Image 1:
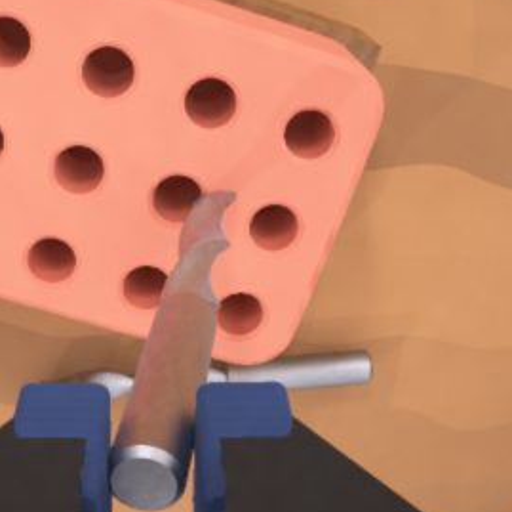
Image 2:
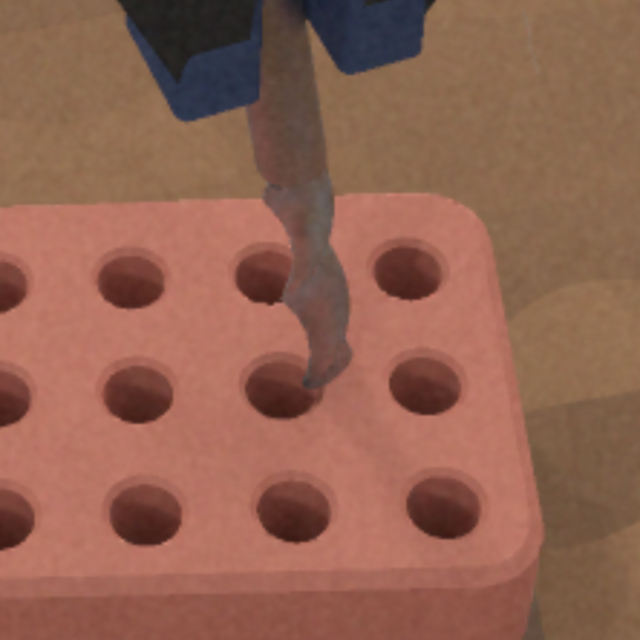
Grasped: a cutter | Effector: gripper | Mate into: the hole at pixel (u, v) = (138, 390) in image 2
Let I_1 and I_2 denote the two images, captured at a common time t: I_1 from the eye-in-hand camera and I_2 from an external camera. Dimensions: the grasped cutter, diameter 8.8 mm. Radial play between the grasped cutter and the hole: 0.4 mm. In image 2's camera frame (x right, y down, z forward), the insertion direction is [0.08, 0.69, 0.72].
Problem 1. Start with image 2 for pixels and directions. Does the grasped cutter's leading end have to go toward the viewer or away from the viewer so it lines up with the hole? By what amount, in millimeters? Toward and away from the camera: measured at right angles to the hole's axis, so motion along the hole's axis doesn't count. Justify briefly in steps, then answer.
Image 2: leading end at (327, 367), hole at (138, 390)
Image 1: leading end at (214, 201), hole at (78, 171)
Let g be the gap along the axis, d the offset away from image 2's camera, and s the offset to the right in image 2
s ≈ 25.1 mm
In image 2 it looks 3.2 mm out along the axis: 0.58 g + 0.81 d - 0.05 s = 3.2
In image 1 it looks 0.0 mm out along the axis: 0.33 g - 0.93 d + 0.17 s = 0.0
Solving: g = 0.9 mm, d = 4.9 mm
=> 4.9 mm toward

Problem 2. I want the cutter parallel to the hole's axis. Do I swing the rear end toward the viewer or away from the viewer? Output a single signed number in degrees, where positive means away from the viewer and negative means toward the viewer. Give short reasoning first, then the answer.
If it were straight, the cutter would be seen about 36° from end-on
It's seen about 33° from end-on
Its rear end leans 36 - 33 = 3° toward the viewer, so its leading end points away from the viewer
=> +3

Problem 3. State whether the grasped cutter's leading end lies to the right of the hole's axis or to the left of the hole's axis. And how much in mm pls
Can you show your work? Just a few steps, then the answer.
Leading end at (327, 367), hole at (138, 390)
Gap along the axis ≈ 0.8 mm
Pushed straight in, it lands at (327, 371)
Its miss has a component of 188.6 px to the right
Scale that way ≈ 7.5 px/mm
Offset = 188.6 / 7.5 = 25.1 mm
=> 25.1 mm right

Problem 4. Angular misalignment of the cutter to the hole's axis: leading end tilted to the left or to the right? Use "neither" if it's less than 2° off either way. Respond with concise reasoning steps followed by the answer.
Leading end at (327, 367)
50 mm back along its center line: (288, 141)
If it were straight, that would be at (347, 121)
The difference has a component of 58.3 px to the left
At about 8.4 px/mm, that's 58.3 / 8.4 = 6.9 mm
Its rear end leans asin(6.9 / 50) = 8° that way, so its leading end points to the right
=> right
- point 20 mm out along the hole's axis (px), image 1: (69, 211)
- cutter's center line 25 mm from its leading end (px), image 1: (201, 257)
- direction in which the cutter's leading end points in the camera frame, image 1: [0.23, -0.37, 0.90]
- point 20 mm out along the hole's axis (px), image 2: (137, 299)
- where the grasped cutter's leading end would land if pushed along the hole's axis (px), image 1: (214, 199)
